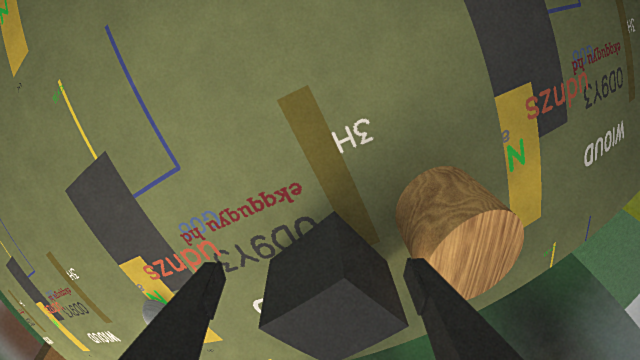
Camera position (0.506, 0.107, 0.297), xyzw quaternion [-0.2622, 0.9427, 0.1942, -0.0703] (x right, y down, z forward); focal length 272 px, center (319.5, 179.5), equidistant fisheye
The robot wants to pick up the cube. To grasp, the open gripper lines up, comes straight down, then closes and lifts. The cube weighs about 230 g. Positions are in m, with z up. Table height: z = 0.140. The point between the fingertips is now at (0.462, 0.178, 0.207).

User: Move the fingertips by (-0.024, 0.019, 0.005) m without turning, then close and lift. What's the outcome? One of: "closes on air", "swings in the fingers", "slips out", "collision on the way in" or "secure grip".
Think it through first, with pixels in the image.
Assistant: Open fingertips: (254, 318) and (416, 311)
Their height above the table: 0.073 m
Way in: clear.
Between the pads: nothing. They close 0.009 m short of it.
Answer: closes on air
